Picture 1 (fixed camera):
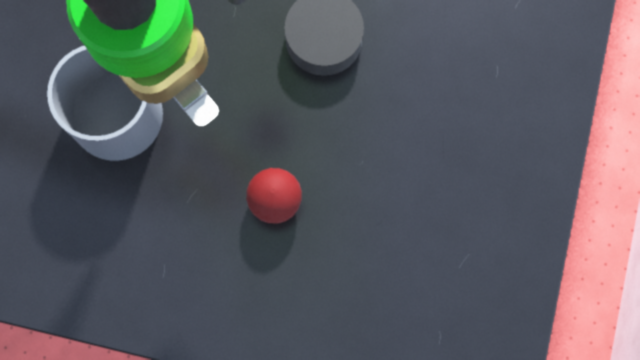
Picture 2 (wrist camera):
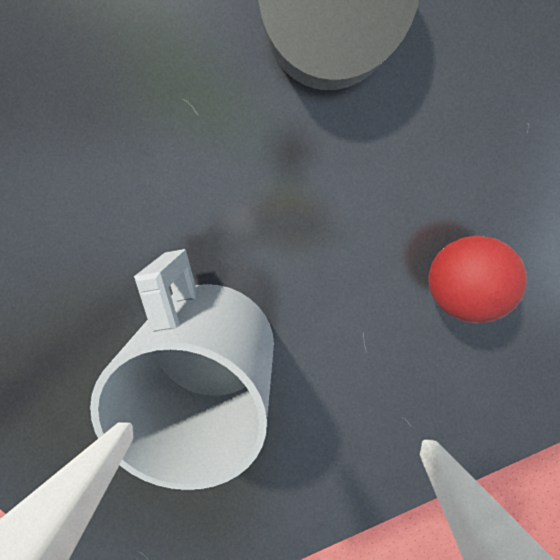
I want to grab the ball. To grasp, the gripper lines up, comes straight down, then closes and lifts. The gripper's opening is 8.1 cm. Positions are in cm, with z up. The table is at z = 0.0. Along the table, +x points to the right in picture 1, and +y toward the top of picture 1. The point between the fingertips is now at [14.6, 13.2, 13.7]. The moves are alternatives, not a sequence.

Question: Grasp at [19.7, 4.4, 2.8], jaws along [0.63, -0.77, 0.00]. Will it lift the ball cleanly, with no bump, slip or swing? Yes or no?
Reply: No

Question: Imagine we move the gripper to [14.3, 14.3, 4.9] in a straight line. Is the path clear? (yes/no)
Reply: no

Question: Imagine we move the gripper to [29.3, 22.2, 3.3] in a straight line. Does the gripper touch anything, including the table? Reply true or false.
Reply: false

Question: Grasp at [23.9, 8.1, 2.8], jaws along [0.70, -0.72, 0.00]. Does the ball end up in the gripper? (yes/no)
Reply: no

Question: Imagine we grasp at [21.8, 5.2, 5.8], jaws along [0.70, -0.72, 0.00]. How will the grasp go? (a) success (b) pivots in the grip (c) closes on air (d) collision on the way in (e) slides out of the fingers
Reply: c

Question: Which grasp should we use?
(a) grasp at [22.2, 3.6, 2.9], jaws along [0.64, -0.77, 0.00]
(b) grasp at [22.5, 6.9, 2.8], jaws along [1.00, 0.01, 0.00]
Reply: (b)
